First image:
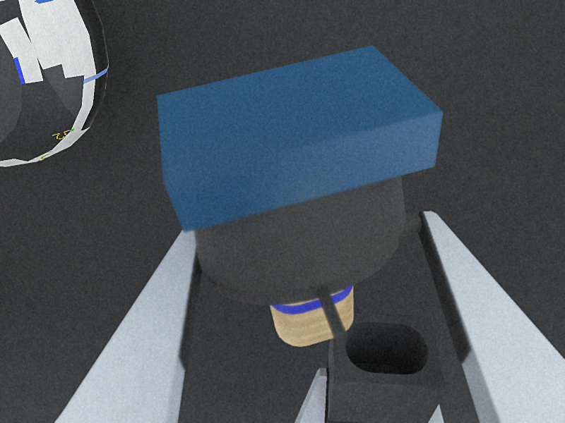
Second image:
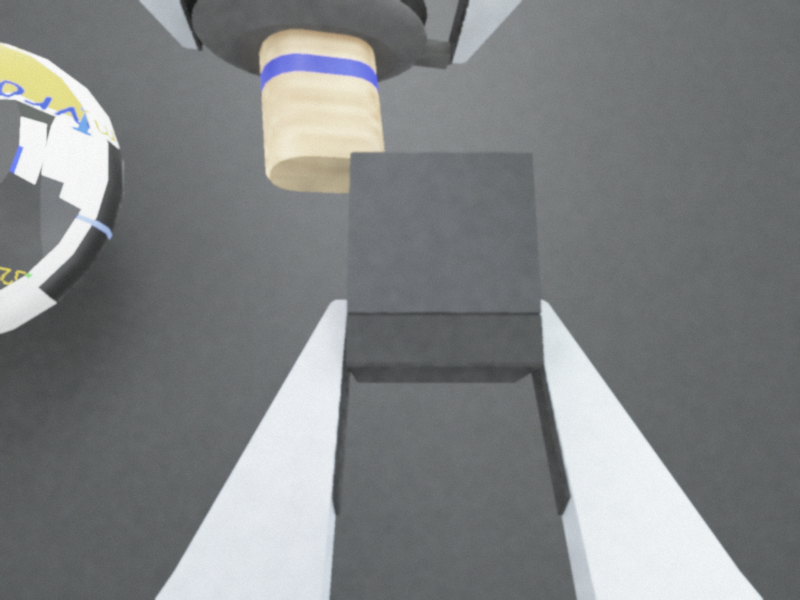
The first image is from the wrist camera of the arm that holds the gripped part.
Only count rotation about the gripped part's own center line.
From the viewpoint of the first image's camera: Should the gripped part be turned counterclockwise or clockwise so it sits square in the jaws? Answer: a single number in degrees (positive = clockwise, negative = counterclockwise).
13

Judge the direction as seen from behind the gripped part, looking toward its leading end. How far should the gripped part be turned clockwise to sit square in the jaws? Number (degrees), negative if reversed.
13
